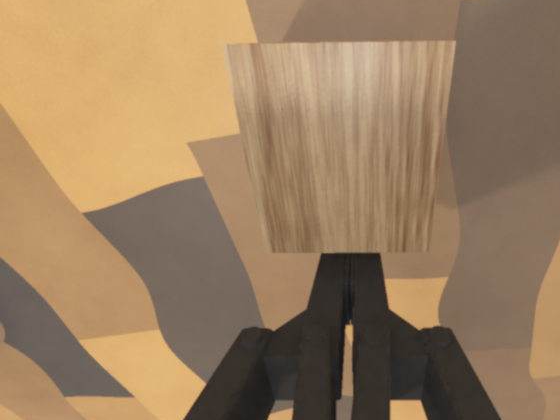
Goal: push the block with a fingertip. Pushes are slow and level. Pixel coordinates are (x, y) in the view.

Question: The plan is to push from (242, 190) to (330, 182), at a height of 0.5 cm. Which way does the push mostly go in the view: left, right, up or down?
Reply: right

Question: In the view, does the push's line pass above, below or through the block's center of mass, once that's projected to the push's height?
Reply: Below it

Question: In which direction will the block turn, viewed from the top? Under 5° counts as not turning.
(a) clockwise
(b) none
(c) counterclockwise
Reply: c
